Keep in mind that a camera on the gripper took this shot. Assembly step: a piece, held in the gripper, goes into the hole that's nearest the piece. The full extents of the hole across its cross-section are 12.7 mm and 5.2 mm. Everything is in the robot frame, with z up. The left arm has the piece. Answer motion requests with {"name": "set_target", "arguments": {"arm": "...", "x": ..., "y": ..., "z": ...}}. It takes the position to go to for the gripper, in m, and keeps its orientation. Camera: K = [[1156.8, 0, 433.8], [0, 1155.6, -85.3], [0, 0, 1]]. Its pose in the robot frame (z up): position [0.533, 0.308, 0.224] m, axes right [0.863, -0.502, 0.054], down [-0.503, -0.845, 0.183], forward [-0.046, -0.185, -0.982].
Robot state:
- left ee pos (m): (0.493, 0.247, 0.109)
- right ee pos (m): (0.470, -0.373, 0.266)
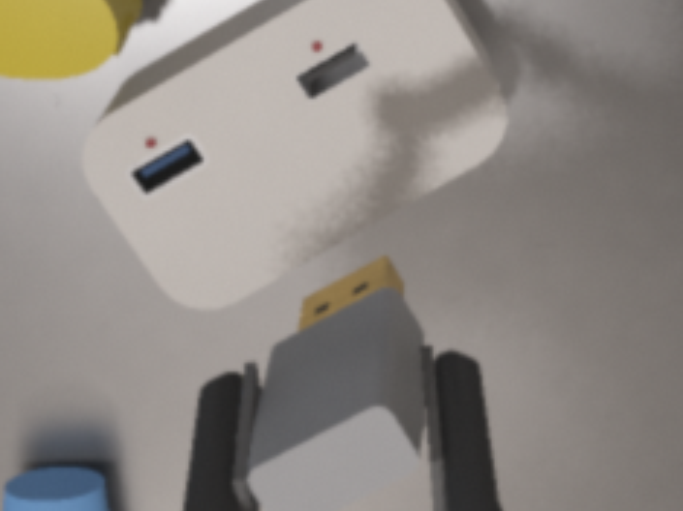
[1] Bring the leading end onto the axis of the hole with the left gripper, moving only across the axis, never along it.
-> {"name": "set_target", "arguments": {"arm": "left", "x": 0.492, "y": 0.255, "z": 0.109}}
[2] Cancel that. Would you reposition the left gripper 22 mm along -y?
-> {"name": "set_target", "arguments": {"arm": "left", "x": 0.493, "y": 0.225, "z": 0.109}}
